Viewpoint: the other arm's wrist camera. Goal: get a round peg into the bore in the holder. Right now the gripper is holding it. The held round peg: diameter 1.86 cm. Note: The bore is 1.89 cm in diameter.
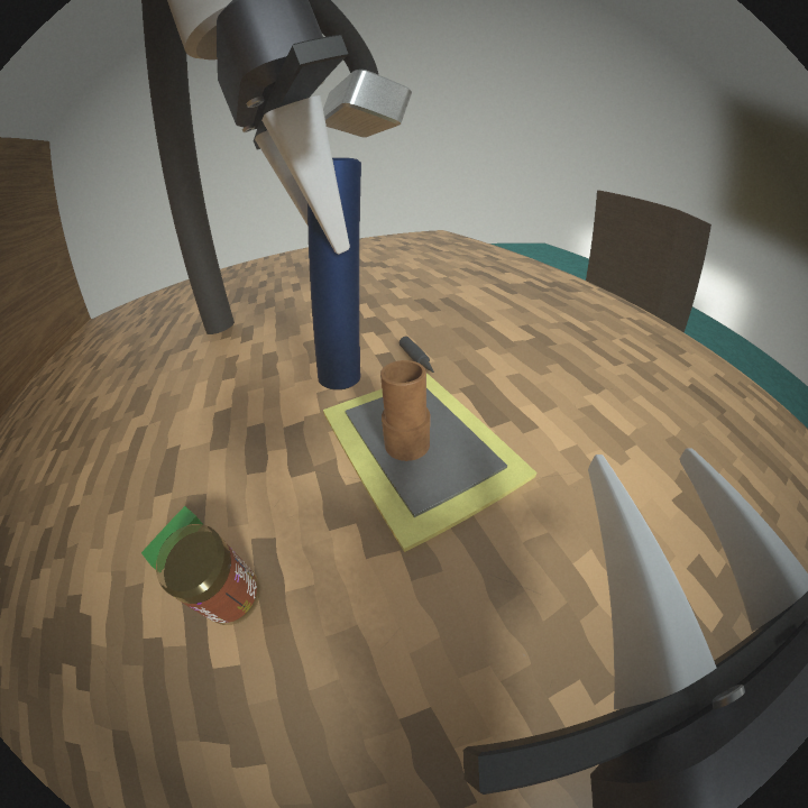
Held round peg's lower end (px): (339, 379)
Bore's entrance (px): (403, 371)
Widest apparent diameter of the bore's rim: 38 px
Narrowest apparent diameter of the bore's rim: 21 px
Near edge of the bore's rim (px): (406, 382)
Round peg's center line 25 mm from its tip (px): (336, 326)
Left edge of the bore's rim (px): (384, 373)
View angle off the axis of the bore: 57 deg
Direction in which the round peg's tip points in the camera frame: [-0.05, 0.81, 0.58]
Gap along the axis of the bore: 8.8 mm
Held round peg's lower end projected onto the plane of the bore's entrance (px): (342, 395)
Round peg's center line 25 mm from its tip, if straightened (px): (329, 327)
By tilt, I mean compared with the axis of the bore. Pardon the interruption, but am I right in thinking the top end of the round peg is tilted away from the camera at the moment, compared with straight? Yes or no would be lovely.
Yes
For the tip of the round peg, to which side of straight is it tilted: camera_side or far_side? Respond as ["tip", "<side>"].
["tip", "camera_side"]
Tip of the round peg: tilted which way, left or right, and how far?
6° to the left
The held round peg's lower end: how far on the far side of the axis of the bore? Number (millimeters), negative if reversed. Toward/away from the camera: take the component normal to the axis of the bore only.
-13.8
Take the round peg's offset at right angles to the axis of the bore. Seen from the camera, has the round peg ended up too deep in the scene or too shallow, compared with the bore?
Too shallow
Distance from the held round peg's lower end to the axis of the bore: 32.7 mm
